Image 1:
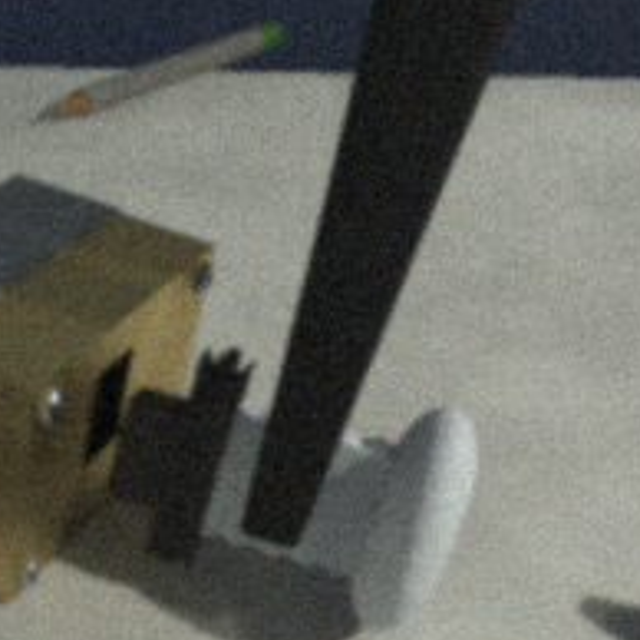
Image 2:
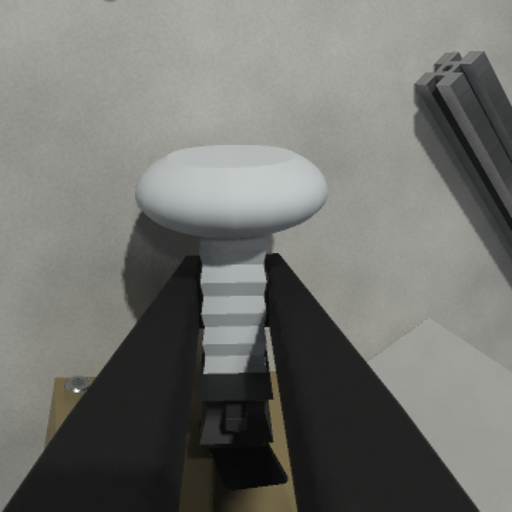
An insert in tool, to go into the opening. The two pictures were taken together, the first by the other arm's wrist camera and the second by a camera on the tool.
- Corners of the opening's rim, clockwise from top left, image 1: [97, 376], [133, 346], [117, 435], [83, 467]
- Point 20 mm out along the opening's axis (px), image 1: [193, 442]
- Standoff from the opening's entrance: 4.5 mm
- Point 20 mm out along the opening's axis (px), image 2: [258, 375]
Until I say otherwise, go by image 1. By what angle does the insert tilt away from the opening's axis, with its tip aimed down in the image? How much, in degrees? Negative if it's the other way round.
7
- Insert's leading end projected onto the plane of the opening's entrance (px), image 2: [232, 432]
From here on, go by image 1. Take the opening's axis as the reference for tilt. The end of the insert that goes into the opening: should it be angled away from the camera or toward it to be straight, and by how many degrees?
Away from the camera, 11°
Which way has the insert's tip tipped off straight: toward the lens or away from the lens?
Toward the lens, by 11°.
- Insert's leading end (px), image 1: [122, 439]
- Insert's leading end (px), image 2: [236, 416]
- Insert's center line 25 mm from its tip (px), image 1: [237, 471]
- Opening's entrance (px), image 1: [108, 407]
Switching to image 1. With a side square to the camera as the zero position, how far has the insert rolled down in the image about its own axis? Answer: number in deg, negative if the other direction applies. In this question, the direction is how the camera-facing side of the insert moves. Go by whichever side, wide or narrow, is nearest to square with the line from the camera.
14
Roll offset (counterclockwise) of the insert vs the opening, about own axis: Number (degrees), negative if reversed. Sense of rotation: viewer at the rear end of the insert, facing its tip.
-20
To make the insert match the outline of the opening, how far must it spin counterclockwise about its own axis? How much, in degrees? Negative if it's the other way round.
20
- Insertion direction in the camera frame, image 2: [-0.20, 0.97, 0.16]
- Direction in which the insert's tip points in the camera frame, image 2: [0.02, 0.97, 0.22]
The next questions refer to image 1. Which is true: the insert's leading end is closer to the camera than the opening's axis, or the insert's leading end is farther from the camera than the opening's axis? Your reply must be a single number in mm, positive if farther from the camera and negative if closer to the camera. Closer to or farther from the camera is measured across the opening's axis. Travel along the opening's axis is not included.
3.5
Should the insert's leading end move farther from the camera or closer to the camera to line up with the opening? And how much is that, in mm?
3.5 mm closer
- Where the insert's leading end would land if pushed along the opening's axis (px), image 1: [104, 431]
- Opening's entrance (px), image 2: [241, 449]
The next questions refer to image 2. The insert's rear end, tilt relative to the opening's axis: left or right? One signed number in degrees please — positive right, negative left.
-12
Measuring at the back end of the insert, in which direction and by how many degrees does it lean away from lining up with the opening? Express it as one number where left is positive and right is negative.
+12°
